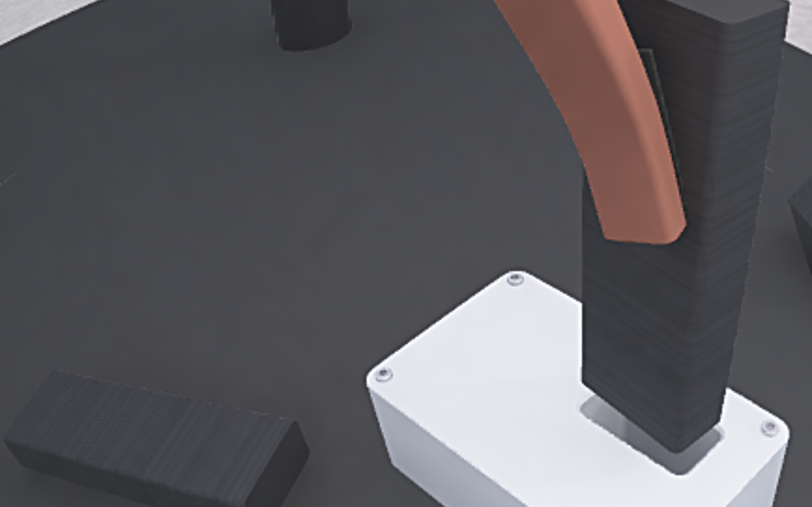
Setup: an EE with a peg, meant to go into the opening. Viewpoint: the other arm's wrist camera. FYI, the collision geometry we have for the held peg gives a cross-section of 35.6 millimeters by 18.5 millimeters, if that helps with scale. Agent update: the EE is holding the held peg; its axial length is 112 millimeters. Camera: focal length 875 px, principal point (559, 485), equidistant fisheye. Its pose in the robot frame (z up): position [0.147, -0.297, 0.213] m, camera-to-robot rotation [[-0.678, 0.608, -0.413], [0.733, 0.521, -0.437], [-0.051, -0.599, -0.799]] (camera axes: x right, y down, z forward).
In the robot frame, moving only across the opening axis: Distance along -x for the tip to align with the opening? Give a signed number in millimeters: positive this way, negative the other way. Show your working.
Move right ≈ 0.2 mm, along [-0.60, 0.80, 0.00]
Move to the far side ≈ -0.1 mm, along [-0.80, -0.60, 0.00]
x: 0.2 × -0.6 + -0.1 × -0.8 = 0.0 mm
Answer: 0.0
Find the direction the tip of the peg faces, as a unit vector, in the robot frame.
[0.02, -0.03, -1.00]
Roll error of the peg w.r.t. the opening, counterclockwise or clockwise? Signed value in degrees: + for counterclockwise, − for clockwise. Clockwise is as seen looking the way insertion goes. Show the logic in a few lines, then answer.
Across its tip, its midline runs from (602, 363) to (701, 437)
Matched to the opening, that would run from (598, 365) to (704, 434)
So it's rolled about 4° clockwise
Answer: -4
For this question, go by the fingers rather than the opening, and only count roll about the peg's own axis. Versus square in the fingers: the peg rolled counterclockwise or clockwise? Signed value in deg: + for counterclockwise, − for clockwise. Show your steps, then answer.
Across its tip, its midline runs from (602, 363) to (701, 437)
Square in the fingers, that would run from (589, 375) to (713, 422)
So it's rolled about 19° clockwise
Answer: -19
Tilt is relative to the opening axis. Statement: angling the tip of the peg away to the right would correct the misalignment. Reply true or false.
true
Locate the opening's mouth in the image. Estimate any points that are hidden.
(649, 419)
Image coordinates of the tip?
(650, 398)
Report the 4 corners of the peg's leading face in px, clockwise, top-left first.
(577, 380), (626, 346), (724, 418), (676, 456)
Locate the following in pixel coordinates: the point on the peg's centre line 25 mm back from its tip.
(656, 328)
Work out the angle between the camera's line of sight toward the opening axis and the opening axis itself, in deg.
41°
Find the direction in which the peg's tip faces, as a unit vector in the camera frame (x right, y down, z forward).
[0.01, 0.59, 0.81]
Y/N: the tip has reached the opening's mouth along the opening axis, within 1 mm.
No
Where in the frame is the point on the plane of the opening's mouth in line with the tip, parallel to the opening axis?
(649, 419)
